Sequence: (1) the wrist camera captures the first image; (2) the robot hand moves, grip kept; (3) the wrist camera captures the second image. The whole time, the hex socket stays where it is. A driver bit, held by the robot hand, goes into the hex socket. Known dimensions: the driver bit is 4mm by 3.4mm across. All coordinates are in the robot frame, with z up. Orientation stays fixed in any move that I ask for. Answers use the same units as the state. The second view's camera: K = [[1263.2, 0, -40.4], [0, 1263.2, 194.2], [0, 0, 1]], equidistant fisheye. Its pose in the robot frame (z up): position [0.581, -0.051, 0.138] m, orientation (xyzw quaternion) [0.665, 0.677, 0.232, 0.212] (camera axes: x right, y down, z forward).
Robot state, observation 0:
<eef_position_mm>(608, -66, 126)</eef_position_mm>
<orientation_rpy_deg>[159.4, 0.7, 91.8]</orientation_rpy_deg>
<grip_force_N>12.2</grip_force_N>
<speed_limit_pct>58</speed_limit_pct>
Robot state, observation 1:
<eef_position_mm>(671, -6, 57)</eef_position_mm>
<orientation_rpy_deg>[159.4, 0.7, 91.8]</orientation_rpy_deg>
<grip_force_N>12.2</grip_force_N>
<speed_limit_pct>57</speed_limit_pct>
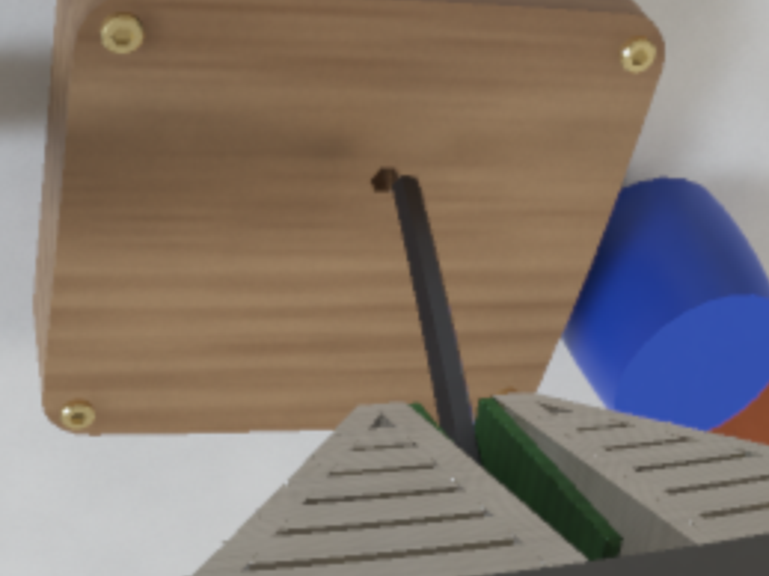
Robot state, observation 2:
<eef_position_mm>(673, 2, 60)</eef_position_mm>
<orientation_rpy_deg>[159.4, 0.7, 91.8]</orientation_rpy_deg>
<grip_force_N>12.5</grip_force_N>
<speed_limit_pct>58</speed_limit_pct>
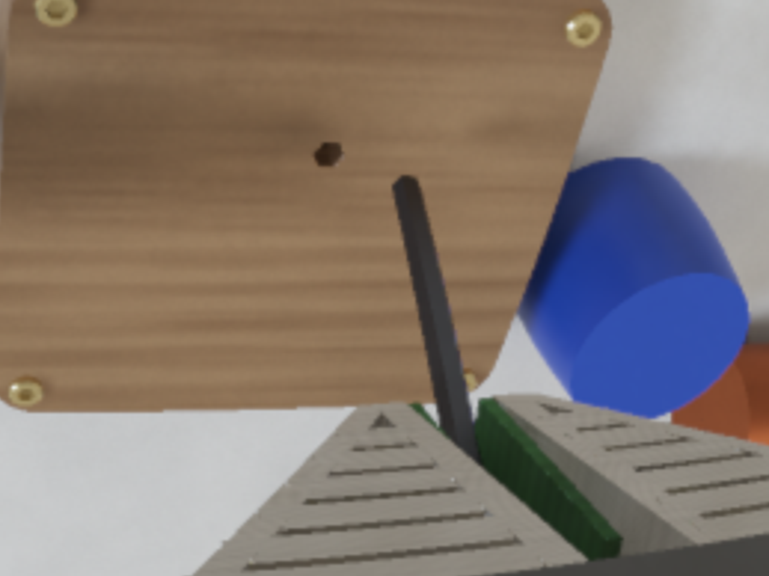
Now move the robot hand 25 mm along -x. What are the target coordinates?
(648, 2, 60)
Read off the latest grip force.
12.5 N
